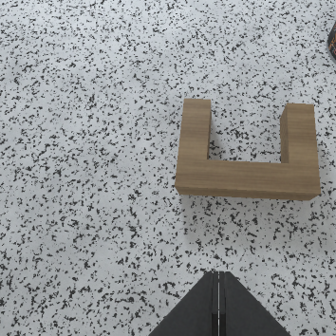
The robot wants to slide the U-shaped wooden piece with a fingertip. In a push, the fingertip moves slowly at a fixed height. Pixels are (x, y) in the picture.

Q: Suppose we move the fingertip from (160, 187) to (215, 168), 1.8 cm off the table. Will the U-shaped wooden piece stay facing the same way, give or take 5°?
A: Yes

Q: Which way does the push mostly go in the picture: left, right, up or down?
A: right
